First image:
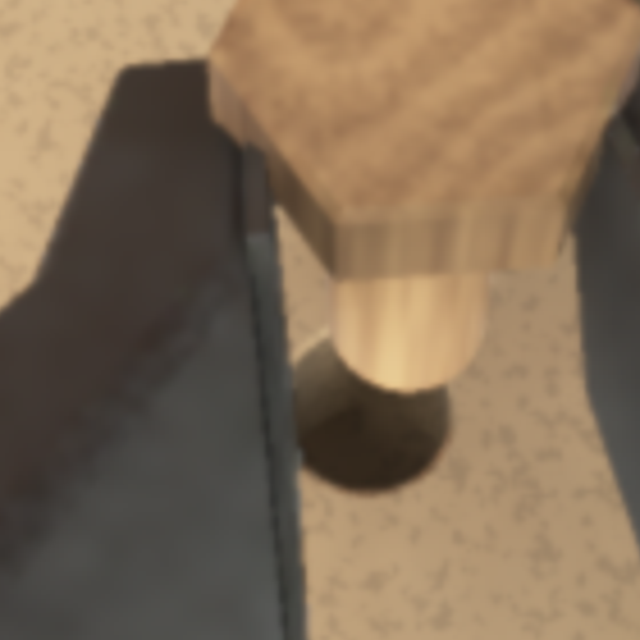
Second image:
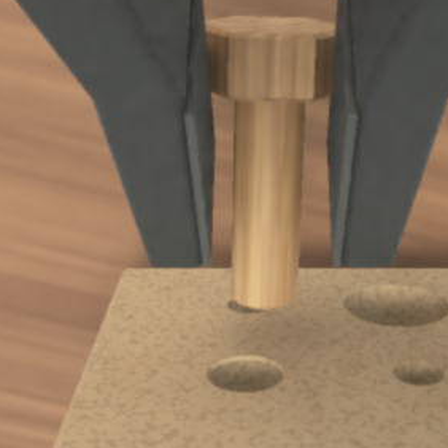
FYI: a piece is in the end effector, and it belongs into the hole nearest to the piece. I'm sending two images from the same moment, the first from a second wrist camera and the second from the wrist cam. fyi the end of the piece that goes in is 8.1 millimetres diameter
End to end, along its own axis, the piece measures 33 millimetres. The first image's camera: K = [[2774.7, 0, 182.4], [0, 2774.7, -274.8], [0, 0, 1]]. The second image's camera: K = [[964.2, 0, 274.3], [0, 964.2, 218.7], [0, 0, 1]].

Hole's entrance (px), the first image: [366, 406]
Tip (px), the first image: [406, 314]
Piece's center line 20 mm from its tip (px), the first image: [419, 157]
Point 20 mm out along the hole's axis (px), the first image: [361, 269]
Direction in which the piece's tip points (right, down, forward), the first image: [0.04, 0.53, 0.85]
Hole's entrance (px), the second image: [245, 373]
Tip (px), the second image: [264, 297]
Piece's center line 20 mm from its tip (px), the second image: [268, 136]
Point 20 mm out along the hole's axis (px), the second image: [244, 219]
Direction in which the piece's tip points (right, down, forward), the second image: [-0.03, 0.95, 0.32]
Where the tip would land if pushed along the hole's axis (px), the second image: [264, 368]
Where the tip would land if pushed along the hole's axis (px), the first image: [406, 377]
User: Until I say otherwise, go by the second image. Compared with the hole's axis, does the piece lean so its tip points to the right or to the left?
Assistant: Left
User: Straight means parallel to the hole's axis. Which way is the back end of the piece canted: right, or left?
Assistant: It's canted right.
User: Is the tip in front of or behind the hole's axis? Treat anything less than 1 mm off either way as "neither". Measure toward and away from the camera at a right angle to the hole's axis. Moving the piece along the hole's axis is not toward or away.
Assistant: Behind
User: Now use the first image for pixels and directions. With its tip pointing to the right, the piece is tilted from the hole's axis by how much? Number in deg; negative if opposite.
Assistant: -2
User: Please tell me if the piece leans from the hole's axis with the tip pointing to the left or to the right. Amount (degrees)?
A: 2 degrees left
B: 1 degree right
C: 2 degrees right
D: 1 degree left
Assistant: A
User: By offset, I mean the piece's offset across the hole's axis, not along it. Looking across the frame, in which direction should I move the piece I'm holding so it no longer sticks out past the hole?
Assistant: To the left.
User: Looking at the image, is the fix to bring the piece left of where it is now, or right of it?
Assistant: The fix is to bring it left.
